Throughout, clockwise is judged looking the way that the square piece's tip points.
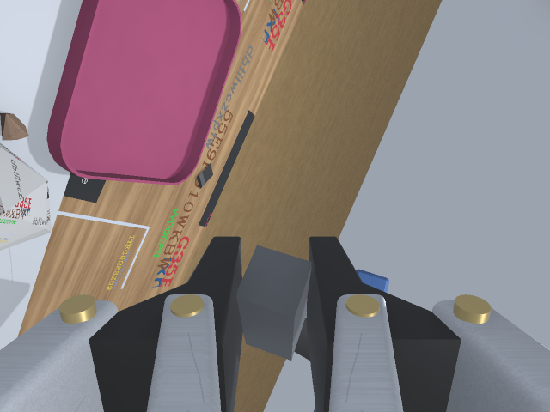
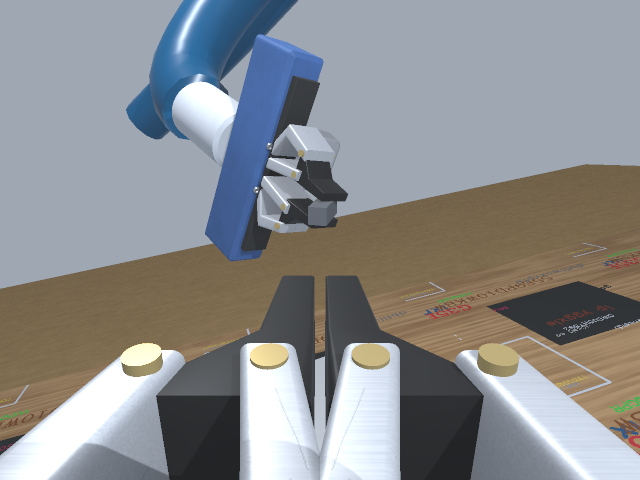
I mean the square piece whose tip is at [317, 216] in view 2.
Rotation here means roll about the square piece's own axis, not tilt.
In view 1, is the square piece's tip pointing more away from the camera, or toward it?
away

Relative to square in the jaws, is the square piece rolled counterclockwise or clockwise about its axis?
clockwise

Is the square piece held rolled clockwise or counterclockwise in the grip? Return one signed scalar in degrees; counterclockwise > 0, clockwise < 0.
-20
